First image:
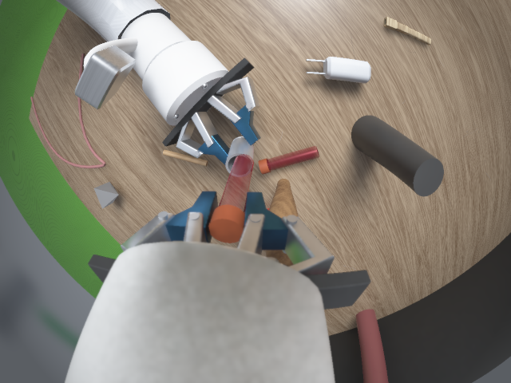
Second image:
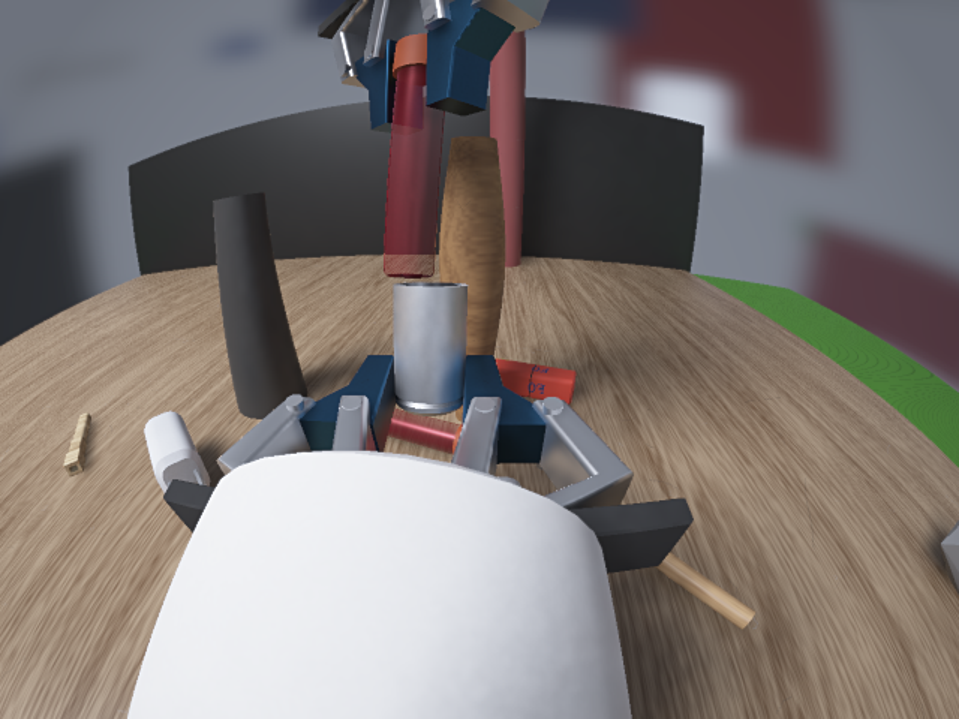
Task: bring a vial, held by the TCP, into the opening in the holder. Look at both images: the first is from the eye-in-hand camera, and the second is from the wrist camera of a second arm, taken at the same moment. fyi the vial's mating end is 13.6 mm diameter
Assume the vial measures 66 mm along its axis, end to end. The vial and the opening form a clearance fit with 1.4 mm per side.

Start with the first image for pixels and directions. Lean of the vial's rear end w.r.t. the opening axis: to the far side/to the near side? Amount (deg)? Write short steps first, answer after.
Tip at (244, 162)
50 mm back along its center line: (231, 209)
If it were straight, that would be at (237, 210)
The difference has a component of 0.4 px to the near side
At about 1.44 px/mm, that's 0.4 / 1.44 = 0.3 mm
Its rear end leans asin(0.3 / 50) = 0° that way
Final answer: 0°
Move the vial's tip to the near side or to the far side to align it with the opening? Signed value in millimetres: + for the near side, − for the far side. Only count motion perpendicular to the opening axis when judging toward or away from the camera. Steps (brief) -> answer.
The first image: tip at (244, 162), opening at (239, 165)
The second image: tip at (408, 275), opening at (430, 284)
Let g be the gap along the axis, d the offset away from the first image's camera, and s the offset to the right in the first image
s ≈ 3.3 mm
In the first image it looks -3.1 mm out along the axis: 0.51 g + 0.86 d - 0.02 s = -3.1
In the second image it looks 2.3 mm out along the axis: 1.0 g + 0.04 d + 0.06 s = 2.3
Solving: g = 2.3 mm, d = -4.9 mm
Final answer: -4.9
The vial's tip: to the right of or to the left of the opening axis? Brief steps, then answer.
Tip at (244, 162), opening at (239, 165)
Gap along the axis ≈ 2.2 mm
Pushed straight in, it lands at (244, 160)
Its miss has a component of 4.5 px right
Scale that way ≈ 1.39 px/mm
Offset = 4.5 / 1.39 = 3.2 mm
Final answer: Right
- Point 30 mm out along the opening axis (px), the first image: (234, 190)
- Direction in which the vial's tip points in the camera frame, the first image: [0.08, -0.59, 0.80]
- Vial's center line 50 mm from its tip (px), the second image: (420, 95)
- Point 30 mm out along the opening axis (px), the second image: (433, 173)
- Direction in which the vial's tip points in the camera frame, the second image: [-0.07, 0.95, 0.31]
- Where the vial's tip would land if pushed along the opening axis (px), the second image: (408, 284)
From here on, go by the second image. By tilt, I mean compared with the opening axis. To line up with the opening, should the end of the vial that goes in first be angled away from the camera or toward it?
toward
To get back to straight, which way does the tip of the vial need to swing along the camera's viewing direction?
Toward the camera
